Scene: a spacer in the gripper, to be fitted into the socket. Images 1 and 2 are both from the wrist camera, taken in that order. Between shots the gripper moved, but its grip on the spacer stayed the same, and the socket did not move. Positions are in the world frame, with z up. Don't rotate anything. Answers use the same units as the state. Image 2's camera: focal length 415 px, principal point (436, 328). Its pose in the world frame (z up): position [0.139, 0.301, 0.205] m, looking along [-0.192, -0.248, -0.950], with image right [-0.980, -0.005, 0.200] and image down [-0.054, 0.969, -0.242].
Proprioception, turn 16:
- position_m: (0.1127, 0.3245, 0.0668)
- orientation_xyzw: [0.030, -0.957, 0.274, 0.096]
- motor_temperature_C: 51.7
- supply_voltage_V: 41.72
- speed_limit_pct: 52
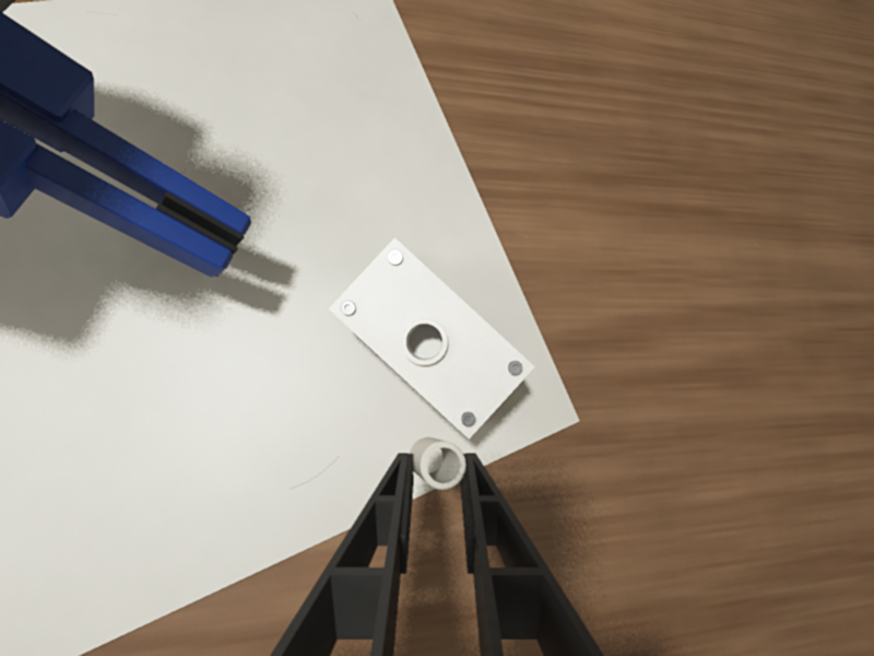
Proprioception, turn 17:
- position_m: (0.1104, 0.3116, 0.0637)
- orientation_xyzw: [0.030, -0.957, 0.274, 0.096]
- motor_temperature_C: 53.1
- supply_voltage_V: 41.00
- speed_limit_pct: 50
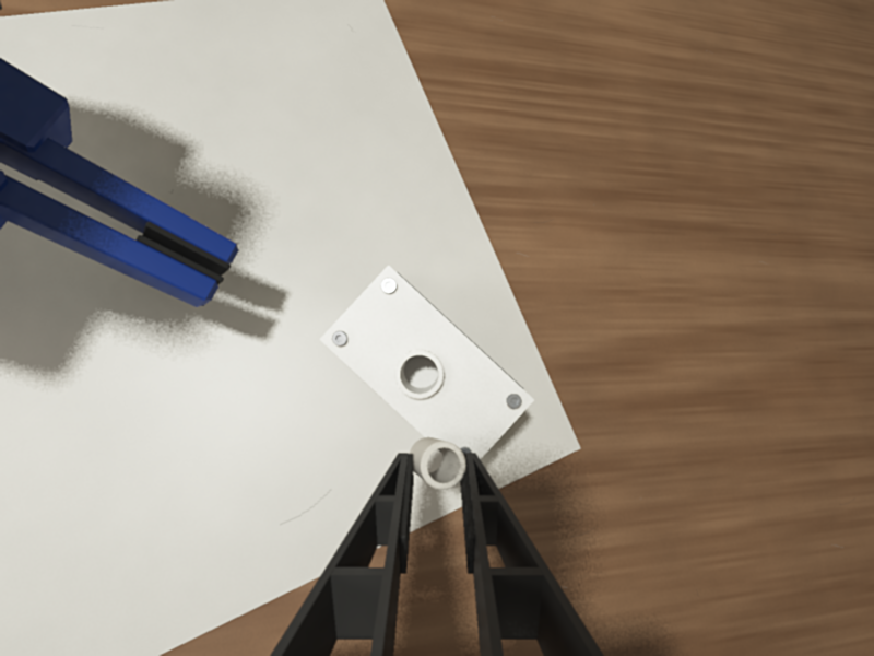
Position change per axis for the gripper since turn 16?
(-0.0023, -0.0129, -0.0031)
